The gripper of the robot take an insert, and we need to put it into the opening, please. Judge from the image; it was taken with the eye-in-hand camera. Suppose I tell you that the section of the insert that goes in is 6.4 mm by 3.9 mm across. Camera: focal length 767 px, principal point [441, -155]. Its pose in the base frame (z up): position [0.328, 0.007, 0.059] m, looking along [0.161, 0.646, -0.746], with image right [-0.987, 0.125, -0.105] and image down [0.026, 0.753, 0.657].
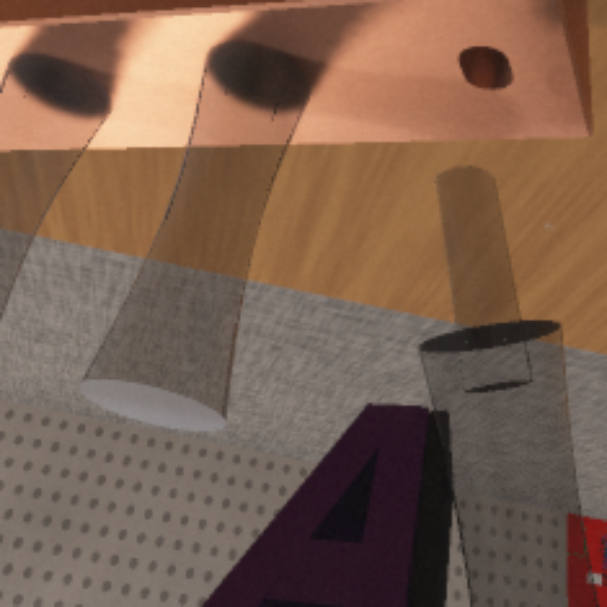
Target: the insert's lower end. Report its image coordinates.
[465, 176]
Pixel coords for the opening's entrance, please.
[486, 68]
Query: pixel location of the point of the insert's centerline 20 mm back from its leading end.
[516, 490]
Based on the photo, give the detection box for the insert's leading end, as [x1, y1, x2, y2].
[434, 165, 494, 187]
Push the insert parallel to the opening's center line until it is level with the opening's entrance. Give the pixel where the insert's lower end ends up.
[474, 65]
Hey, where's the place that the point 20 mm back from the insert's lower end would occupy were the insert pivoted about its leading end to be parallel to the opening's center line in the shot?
[439, 488]
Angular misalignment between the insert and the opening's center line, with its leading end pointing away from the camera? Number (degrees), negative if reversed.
-9
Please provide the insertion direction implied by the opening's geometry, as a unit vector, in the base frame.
[0.00, 0.00, -1.00]
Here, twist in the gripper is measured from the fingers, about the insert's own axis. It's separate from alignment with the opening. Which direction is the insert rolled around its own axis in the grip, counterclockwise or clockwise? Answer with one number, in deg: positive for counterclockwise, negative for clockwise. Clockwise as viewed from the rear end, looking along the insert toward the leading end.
22
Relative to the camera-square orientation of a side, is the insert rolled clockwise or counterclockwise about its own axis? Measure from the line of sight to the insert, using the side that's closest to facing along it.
Counterclockwise
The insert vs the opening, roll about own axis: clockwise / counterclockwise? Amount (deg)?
Counterclockwise, 14 degrees
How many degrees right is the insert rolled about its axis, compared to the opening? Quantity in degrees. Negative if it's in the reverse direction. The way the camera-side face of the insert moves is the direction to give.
-14
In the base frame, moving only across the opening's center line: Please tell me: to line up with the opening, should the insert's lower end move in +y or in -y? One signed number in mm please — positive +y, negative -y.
0.5
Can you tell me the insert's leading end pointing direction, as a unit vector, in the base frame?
[0.23, -0.18, -0.96]
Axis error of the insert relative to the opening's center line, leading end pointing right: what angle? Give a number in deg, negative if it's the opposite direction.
-15
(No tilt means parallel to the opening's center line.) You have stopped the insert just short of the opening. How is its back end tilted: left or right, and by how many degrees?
Right, 15°
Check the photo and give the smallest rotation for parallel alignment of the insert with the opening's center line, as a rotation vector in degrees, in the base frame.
[11, 13, 0]
